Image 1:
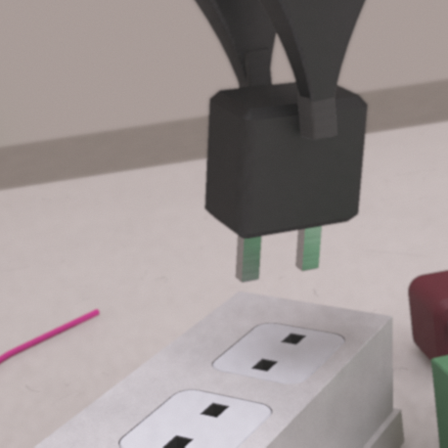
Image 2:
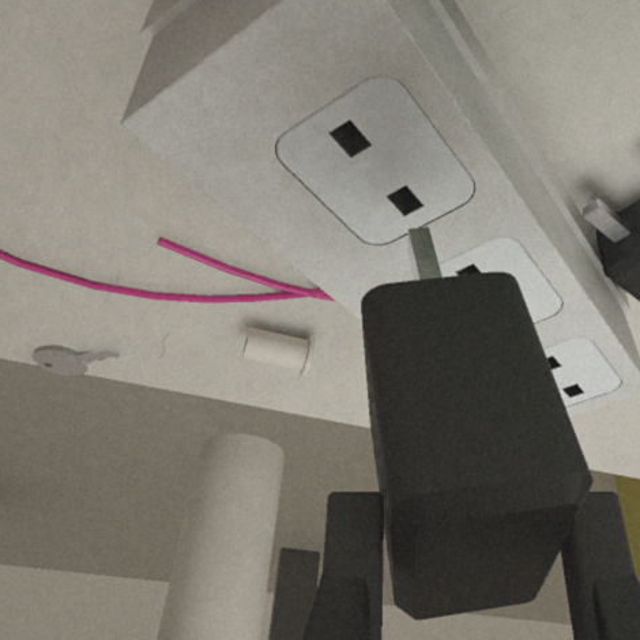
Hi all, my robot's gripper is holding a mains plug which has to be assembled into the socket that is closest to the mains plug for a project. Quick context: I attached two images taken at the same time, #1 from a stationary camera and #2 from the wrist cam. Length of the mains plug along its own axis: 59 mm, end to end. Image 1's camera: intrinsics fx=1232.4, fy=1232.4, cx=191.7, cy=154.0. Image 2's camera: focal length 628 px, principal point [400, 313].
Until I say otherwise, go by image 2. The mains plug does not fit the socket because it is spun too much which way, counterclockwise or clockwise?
clockwise
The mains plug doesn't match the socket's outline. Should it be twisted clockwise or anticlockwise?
anticlockwise
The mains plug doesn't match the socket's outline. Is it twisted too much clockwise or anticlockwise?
clockwise
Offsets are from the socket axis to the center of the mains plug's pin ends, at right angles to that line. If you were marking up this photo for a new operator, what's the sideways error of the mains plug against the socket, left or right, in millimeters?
Right, 6.4 mm
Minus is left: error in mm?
6.4 mm
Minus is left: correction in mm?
-6.4 mm
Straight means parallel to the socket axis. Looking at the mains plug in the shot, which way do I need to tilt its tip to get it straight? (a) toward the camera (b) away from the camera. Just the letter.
a
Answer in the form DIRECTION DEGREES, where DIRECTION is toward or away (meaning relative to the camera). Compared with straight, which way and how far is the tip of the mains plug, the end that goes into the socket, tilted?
away 2.6
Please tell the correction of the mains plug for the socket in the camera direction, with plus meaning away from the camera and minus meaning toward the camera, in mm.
-4.0 mm
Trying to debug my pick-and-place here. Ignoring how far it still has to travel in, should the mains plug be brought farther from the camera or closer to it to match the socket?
Closer
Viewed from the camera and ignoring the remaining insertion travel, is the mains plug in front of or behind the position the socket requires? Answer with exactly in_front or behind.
behind
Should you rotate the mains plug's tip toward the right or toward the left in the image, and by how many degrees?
Toward the right, 5.4°
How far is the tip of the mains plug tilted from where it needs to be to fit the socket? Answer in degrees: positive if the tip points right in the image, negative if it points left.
-5.4°
